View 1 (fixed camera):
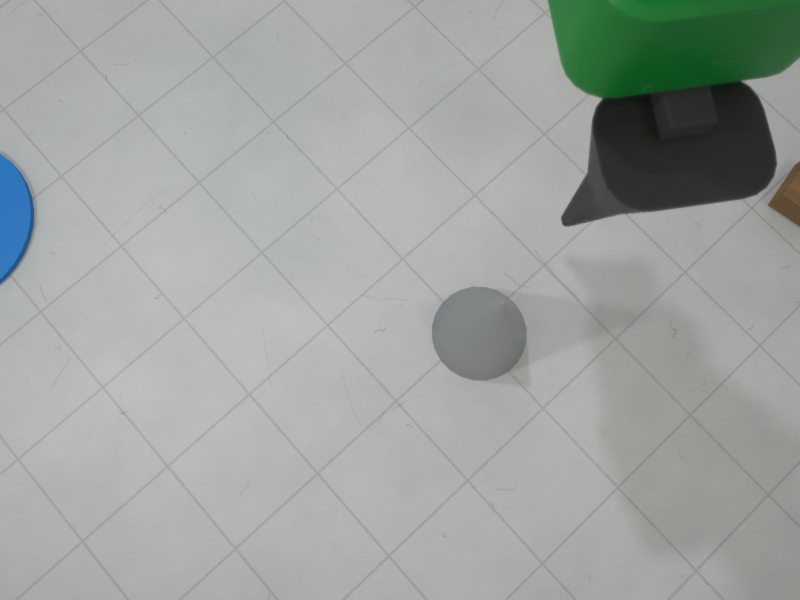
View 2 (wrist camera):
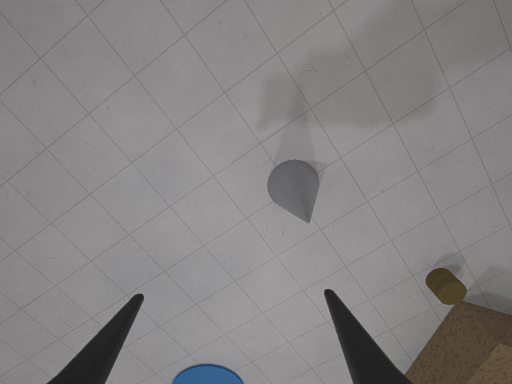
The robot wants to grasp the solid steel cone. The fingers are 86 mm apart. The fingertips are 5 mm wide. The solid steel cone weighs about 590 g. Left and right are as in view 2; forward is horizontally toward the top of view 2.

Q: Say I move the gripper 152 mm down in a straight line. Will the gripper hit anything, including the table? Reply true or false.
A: true
